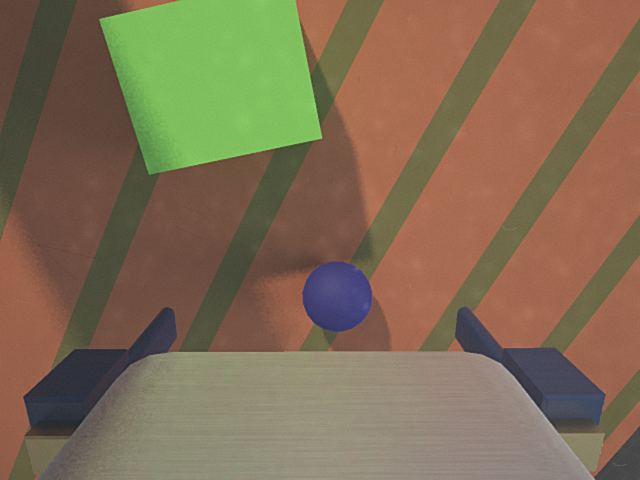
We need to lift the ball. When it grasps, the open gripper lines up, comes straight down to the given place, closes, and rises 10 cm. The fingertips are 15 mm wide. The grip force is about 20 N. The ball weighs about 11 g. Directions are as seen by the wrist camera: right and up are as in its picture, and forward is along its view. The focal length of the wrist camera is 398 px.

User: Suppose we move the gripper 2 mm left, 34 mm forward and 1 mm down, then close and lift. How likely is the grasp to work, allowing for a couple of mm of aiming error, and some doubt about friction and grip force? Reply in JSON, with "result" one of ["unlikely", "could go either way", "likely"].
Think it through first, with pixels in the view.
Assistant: Open fingertips: (197, 311) and (426, 311)
Their height above the table: 19 mm
Way in: clear.
The fingers overlap it by 14 mm from their tips.
Width at the pads: 31 mm
Once gripped, the pads press on it about 15° from head-on.
Weight: about 11 g
Center of mass: (337, 296), 7 mm horizontally from the middle of where it's gripped
The pads can hold that.
Answer: {"result": "likely"}

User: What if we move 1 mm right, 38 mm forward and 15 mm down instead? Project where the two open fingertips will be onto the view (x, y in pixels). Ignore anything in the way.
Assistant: (206, 338) and (431, 338)

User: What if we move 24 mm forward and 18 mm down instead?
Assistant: (195, 352) and (437, 351)

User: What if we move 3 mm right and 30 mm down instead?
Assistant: (183, 402) and (462, 401)

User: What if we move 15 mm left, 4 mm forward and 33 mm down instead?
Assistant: (141, 405) and (414, 404)

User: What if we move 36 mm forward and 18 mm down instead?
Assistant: (203, 345) and (429, 345)

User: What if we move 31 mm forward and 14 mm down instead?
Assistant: (200, 339) and (433, 339)

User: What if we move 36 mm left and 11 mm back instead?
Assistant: (63, 330) and (364, 329)
